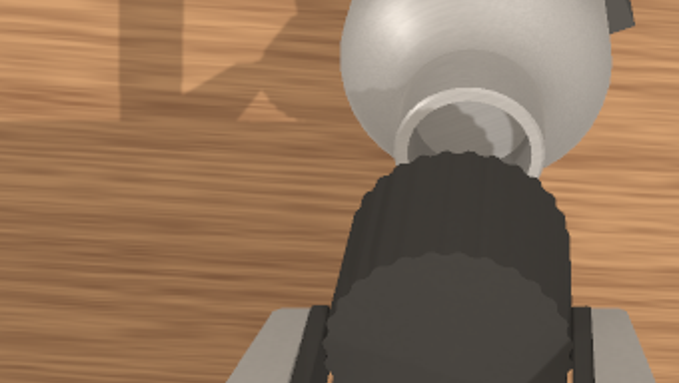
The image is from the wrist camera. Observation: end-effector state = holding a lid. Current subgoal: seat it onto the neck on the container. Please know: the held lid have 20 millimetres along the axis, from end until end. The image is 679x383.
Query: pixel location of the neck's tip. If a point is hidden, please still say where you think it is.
(469, 155)

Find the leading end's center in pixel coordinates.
(460, 244)

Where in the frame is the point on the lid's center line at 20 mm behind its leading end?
(448, 352)

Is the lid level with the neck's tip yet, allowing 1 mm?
No

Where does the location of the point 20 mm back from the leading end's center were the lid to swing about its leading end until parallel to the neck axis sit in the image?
(451, 354)

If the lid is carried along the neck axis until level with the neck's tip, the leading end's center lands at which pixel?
(469, 131)

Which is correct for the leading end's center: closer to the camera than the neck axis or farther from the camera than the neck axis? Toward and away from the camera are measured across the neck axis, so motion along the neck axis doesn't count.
Closer

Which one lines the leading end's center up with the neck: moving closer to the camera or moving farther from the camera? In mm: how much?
Farther, 4.0 mm
